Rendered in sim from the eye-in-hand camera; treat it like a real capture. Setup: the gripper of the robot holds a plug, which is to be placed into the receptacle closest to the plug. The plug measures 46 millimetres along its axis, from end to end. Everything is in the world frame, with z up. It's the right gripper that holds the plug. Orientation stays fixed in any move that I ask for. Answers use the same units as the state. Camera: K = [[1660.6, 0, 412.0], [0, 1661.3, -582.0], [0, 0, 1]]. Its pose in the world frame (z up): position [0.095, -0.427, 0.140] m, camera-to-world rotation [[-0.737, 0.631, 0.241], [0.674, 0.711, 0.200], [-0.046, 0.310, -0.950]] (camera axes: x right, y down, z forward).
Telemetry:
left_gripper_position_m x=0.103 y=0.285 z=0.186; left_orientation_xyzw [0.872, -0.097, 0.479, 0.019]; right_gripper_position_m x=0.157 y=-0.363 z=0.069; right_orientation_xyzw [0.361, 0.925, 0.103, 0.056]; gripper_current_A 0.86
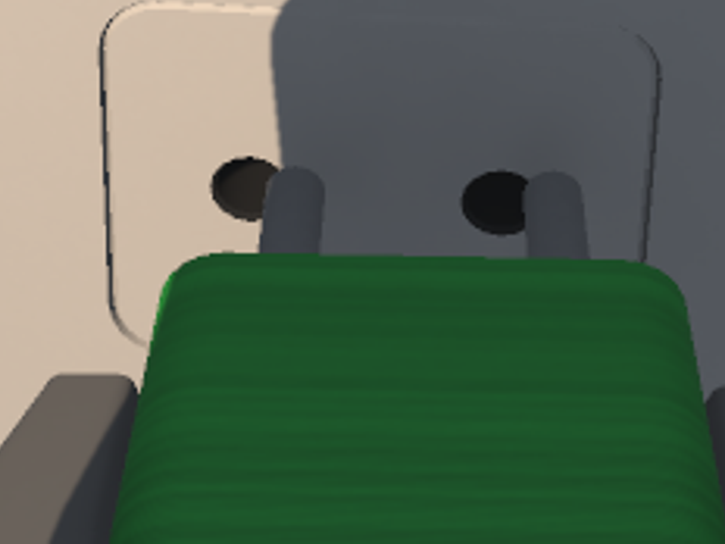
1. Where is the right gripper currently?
x=0.157 y=-0.363 z=0.069
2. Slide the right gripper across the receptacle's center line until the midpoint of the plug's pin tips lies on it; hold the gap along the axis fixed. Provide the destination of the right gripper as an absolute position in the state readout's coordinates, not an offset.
x=0.161 y=-0.364 z=0.069
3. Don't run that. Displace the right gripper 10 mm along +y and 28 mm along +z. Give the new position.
x=0.157 y=-0.353 z=0.097
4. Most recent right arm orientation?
[0.361, 0.925, 0.103, 0.056]
